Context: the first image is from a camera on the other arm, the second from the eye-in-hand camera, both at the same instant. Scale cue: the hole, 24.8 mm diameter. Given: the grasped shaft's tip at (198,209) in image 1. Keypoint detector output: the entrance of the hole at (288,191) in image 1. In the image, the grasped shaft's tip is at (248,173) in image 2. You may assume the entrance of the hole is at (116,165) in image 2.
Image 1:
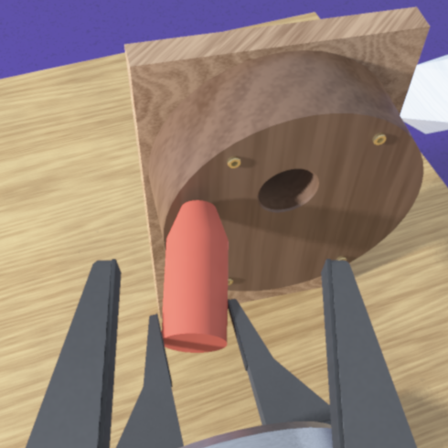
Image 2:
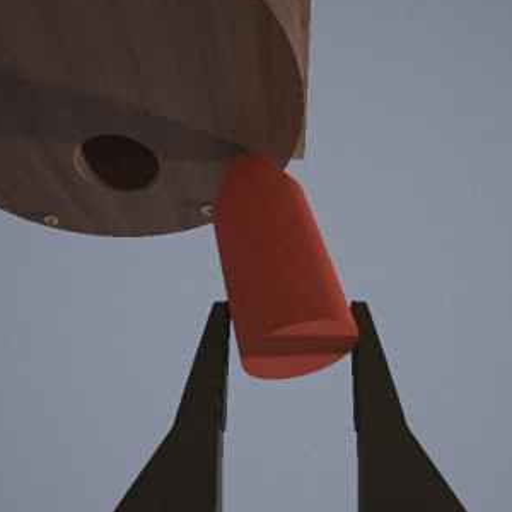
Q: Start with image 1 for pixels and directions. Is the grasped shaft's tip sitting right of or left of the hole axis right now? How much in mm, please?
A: 36.2 mm left
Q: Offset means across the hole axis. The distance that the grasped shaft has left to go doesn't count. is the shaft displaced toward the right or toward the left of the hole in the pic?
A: toward the left
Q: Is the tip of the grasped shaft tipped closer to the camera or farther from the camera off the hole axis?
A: closer
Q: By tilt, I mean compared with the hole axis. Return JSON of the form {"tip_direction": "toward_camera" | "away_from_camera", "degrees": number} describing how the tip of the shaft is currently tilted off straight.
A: {"tip_direction": "toward_camera", "degrees": 6.6}
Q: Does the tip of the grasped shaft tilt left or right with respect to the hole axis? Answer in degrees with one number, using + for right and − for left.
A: 16.0
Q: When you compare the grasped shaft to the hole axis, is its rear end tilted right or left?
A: left
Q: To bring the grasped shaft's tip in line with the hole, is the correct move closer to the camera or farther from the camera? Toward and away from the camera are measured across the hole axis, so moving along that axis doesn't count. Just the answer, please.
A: farther
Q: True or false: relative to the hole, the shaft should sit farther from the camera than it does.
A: True
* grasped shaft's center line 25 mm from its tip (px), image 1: (196,267)
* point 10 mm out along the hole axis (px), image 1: (295,209)
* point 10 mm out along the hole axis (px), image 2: (109,193)
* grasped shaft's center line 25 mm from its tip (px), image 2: (268,239)
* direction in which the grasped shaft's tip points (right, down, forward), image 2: [-0.24, -0.82, 0.52]
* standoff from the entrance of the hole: 3.4 mm
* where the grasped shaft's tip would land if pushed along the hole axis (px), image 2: (249,163)
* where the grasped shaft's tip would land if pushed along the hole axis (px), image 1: (196,202)
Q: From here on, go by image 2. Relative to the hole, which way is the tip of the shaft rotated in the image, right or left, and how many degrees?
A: Left, 9.8 degrees
